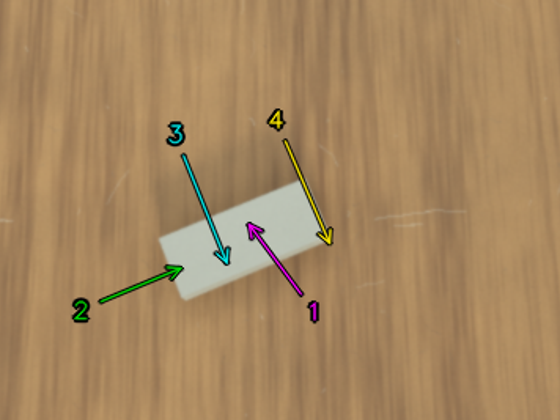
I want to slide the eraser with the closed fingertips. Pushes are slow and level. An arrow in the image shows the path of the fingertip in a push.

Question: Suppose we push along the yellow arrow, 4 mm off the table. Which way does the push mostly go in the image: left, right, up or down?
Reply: down

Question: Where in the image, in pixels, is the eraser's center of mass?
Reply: [245, 239]

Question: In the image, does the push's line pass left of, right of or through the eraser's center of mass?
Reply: Right of it

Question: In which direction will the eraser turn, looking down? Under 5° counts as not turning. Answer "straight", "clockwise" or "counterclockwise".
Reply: clockwise
